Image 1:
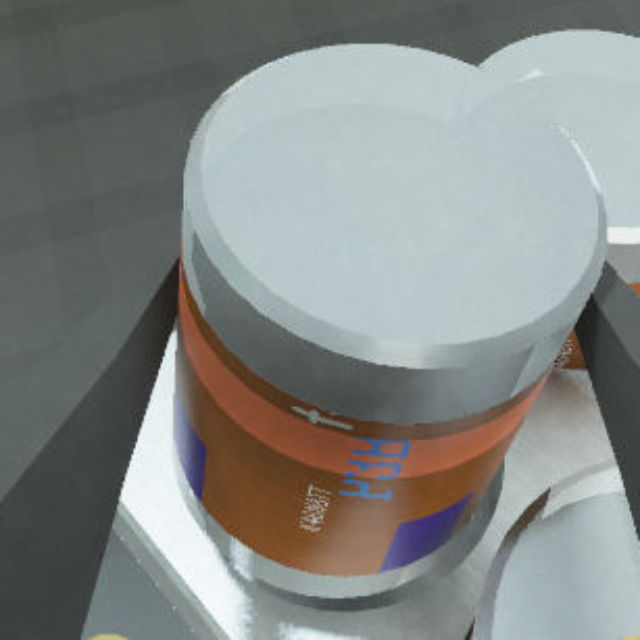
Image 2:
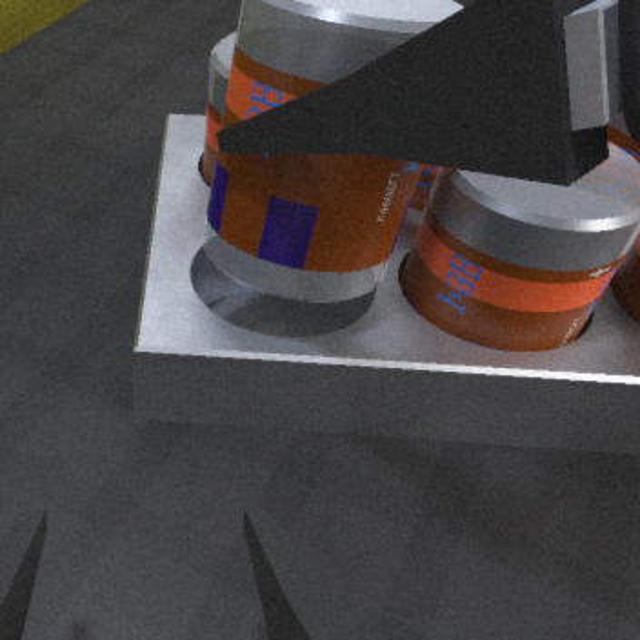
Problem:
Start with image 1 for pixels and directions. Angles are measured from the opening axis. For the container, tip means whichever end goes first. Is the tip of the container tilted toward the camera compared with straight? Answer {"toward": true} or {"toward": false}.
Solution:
{"toward": true}

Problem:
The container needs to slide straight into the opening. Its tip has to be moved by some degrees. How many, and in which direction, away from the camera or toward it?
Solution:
2 degrees, away from the camera.

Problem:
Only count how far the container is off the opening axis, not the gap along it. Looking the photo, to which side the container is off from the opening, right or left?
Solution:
Left

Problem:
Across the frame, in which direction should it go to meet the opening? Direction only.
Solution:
right

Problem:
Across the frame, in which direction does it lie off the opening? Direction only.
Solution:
left

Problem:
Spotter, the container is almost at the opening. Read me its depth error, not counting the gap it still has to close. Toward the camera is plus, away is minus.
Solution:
+4.0 mm

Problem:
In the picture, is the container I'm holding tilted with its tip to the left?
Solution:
Yes

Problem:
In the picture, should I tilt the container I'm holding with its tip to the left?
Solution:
No
